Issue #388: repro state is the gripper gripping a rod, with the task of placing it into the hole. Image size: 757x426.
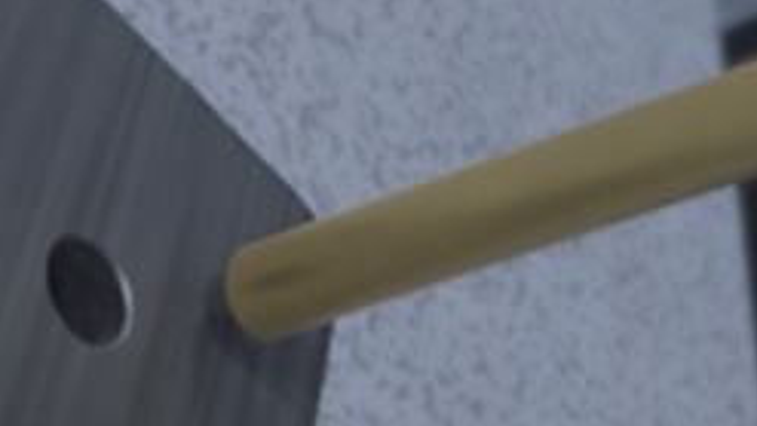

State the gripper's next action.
Swing the rod's back end 4° toward the top of the picture and 4° away from the viewer, pivoting on its tip. Move the rod 3.0 mm toward the top of the picture and 7.8 mm toward the viewer. Then guide it straight in.
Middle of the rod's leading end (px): (248, 297)
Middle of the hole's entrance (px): (90, 290)
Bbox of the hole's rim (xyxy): [48, 236, 129, 345]
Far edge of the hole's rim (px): (122, 276)
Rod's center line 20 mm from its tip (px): (644, 158)
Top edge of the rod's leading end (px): (235, 265)
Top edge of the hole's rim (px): (66, 238)
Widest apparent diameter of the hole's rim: 115 px
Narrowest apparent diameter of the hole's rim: 71 px
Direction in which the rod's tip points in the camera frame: [-0.85, 0.32, 0.41]
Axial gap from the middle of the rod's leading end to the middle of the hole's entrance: 1.4 mm
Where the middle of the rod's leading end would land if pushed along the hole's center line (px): (222, 309)
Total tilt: 6°
